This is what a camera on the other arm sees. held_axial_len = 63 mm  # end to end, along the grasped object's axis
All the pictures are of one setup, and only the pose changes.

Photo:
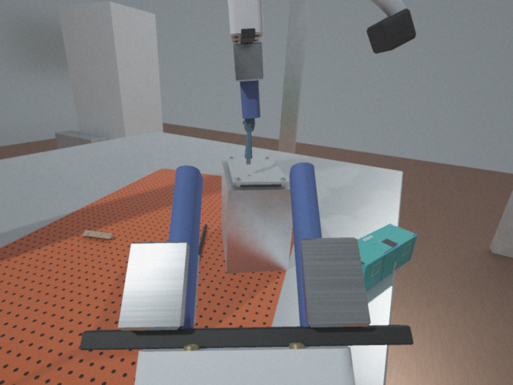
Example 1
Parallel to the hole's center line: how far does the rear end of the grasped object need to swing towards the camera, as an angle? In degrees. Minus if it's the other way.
9
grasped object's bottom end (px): x=248, y=164

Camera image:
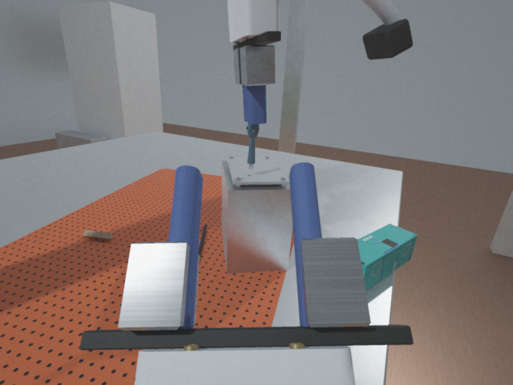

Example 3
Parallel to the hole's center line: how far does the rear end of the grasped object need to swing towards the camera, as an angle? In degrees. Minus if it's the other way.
-4
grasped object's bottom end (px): x=250, y=168

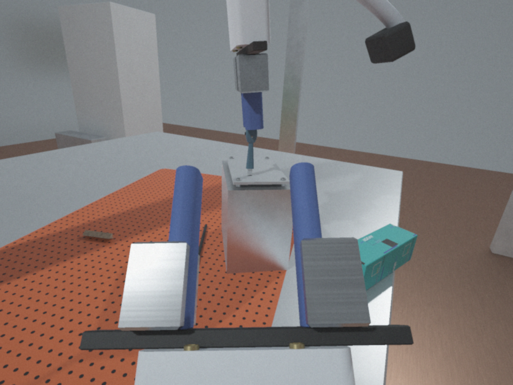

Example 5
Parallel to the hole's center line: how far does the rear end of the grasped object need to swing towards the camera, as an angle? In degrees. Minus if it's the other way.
0
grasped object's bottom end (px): x=249, y=173

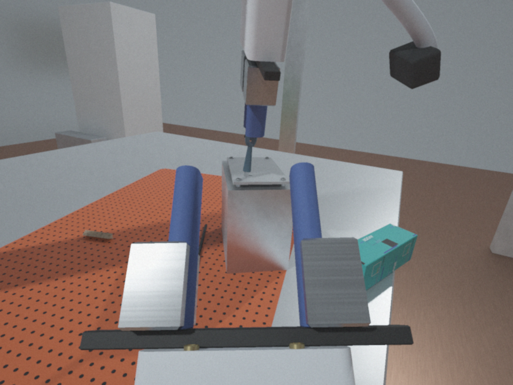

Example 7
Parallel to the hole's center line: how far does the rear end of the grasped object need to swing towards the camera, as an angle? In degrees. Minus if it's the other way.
-9
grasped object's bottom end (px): x=246, y=176
